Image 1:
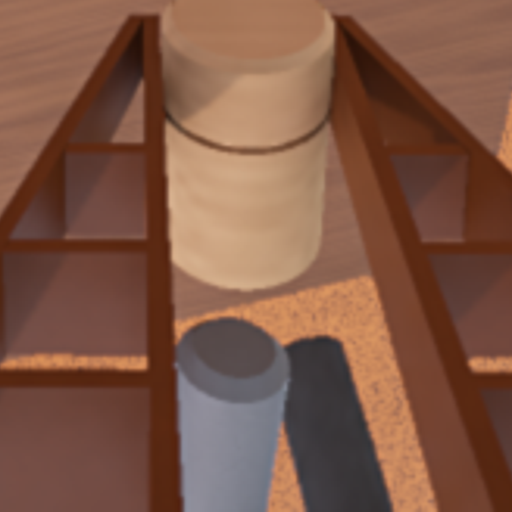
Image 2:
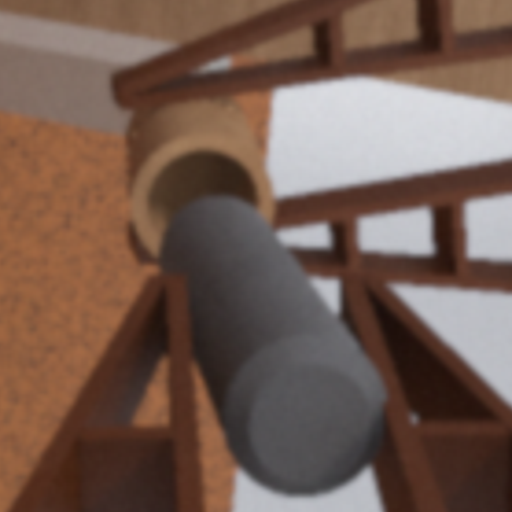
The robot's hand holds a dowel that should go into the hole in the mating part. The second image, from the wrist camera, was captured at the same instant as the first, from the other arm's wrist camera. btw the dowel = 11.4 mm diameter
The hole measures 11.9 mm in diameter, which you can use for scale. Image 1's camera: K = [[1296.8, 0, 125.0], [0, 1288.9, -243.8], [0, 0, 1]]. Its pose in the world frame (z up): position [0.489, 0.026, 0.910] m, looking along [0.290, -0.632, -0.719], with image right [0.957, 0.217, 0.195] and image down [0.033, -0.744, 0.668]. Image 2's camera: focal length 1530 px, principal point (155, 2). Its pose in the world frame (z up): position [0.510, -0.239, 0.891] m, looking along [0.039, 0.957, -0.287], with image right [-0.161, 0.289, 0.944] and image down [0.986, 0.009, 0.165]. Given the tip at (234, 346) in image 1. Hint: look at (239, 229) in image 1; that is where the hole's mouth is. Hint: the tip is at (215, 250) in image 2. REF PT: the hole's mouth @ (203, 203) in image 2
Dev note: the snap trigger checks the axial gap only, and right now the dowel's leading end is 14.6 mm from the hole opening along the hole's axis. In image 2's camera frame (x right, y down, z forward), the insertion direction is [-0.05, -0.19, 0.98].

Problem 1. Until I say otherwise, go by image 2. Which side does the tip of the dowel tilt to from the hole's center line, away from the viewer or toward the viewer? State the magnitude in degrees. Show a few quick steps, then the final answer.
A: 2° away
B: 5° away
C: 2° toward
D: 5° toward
Tip at (215, 250)
30 mm back along its center line: (269, 350)
If it were straight, that would be at (249, 385)
The difference has a component of 28.6 px toward the viewer
At about 12.16 px/mm, that's 28.6 / 12.16 = 2.4 mm
Its back end leans asin(2.4 / 30) = 5° that way, so its tip points away from the viewer
So: B
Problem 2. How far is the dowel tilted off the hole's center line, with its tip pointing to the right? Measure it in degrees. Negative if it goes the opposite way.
-4
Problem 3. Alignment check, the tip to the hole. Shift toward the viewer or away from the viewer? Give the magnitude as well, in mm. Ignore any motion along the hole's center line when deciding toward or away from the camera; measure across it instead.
0.0 mm
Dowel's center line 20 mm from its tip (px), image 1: (212, 500)
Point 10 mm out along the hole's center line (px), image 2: (211, 235)
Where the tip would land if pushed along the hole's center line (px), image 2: (203, 202)
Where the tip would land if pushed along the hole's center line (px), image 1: (239, 229)
